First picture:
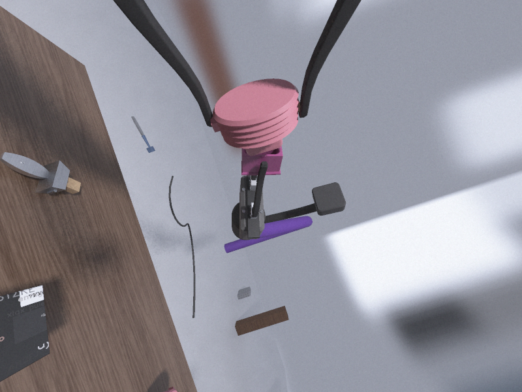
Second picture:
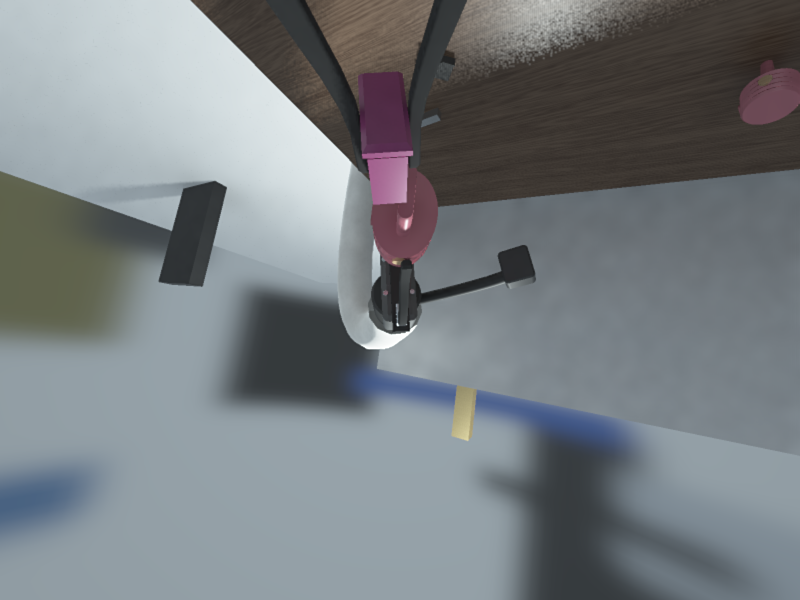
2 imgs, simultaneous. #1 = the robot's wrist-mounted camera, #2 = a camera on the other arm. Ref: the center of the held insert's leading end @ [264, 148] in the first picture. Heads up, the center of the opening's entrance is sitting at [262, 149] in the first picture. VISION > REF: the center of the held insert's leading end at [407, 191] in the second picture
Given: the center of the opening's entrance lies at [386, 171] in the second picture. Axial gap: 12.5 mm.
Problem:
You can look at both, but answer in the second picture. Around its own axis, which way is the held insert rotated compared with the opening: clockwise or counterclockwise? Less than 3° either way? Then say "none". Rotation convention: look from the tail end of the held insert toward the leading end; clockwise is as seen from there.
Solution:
Counterclockwise
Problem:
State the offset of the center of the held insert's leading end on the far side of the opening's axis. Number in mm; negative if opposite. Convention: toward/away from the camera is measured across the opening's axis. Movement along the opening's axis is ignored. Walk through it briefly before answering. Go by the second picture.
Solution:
The second picture: leading end at [407, 191], opening at [386, 171]
The first picture: leading end at [264, 148], opening at [262, 149]
Let g be the gap along the axis, d the offset away from the second picture's camera, and s the offset to the right in the second picture
s ≈ 9.7 mm
In the second picture it looks 9.3 mm out along the axis: 0.7 g - 0.71 d + 0.03 s = 9.3
In the first picture it looks 2.1 mm across the axis (right is positive): -0.98 d + 0.19 s = 2.1
Solving: g = 12.6 mm, d = -0.3 mm
So: -0.3
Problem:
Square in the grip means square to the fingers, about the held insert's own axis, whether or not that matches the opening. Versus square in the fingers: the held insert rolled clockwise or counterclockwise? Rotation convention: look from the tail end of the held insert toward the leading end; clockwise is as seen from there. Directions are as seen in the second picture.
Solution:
Counterclockwise
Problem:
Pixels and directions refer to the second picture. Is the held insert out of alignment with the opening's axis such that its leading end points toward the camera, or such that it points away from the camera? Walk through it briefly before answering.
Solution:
Leading end at [407, 191]
30 mm back along its center line: [404, 217]
If it were straight, that would be at [406, 226]
The difference has a component of 8.8 px away from the camera
At about 1.42 px/mm, that's 8.8 / 1.42 = 6.2 mm
Its tail end leans asin(6.2 / 30) = 12° that way, so its leading end points toward the camera
So: Toward
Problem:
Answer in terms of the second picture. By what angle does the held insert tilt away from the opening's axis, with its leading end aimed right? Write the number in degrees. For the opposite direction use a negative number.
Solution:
2
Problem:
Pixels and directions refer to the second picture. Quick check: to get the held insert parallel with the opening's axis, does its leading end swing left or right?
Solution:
Left
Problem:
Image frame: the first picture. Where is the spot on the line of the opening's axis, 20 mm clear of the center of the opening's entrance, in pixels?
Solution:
[263, 132]
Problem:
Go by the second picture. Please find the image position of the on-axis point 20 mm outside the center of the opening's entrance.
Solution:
[388, 201]
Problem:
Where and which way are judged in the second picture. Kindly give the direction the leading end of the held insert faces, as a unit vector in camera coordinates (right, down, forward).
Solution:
[0.04, -0.15, -0.99]
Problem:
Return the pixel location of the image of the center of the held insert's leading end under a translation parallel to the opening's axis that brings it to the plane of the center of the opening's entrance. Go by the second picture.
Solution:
[408, 171]
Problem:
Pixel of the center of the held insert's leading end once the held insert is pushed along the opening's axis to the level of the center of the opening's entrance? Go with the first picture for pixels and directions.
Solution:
[263, 158]
